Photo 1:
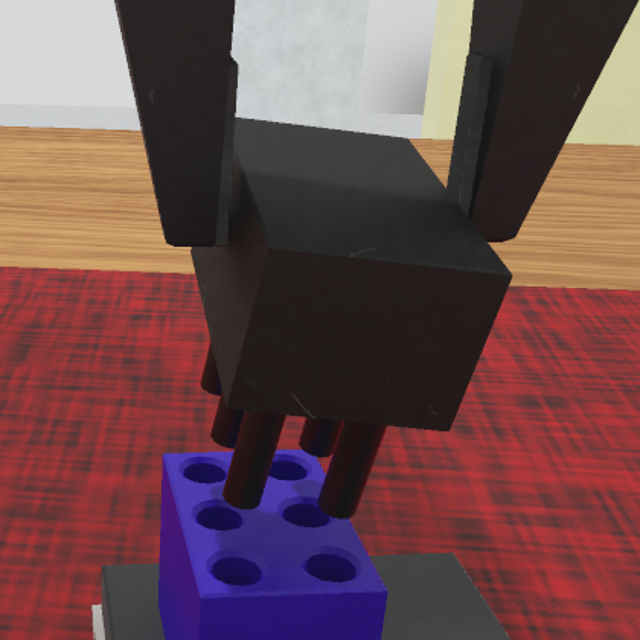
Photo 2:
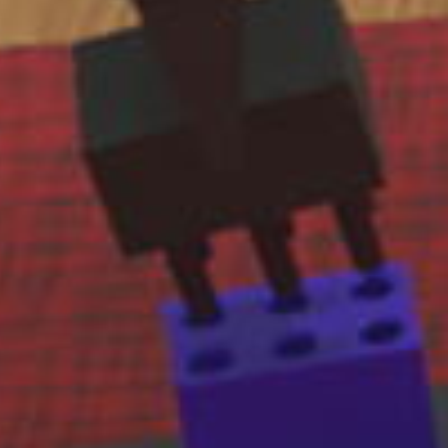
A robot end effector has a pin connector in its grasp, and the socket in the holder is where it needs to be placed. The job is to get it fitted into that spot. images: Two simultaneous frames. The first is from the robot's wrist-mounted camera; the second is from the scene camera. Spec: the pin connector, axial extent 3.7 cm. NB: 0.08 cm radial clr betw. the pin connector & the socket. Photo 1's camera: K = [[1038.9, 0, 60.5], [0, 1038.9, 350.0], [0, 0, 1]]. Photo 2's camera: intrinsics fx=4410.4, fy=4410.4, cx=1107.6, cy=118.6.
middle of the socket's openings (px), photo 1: [263, 513]
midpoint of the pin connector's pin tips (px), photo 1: [272, 442]
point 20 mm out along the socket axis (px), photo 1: [273, 381]
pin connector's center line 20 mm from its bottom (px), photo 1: [310, 313]
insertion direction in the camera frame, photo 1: [0.01, 0.91, 0.41]
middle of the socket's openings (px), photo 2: [291, 321]
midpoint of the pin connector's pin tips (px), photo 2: [283, 259]
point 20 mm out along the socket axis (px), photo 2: [271, 203]
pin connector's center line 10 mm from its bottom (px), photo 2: [263, 207]
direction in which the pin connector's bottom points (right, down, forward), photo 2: [0.16, 0.75, 0.64]
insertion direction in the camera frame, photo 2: [0.04, 0.86, 0.51]
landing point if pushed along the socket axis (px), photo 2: [294, 323]
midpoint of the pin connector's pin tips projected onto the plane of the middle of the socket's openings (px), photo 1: [266, 511]
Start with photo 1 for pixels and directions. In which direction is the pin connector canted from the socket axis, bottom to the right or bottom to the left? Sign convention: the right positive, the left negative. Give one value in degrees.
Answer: -10
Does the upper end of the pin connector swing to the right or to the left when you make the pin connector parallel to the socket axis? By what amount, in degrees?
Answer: 10° left
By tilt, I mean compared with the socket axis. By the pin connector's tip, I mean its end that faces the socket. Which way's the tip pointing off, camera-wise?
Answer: Away from the camera.
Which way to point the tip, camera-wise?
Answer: Toward the camera.
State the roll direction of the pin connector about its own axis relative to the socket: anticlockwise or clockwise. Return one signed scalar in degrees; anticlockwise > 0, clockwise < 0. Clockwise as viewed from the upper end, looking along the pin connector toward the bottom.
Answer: -2
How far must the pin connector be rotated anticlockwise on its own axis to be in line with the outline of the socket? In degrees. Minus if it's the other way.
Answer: 2
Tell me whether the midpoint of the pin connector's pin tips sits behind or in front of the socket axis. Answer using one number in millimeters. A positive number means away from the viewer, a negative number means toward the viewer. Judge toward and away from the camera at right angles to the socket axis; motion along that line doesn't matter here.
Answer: 0.5
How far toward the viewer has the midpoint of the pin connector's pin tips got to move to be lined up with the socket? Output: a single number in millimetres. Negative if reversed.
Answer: 0.5
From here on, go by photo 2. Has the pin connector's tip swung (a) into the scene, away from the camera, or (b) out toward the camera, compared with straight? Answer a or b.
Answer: a
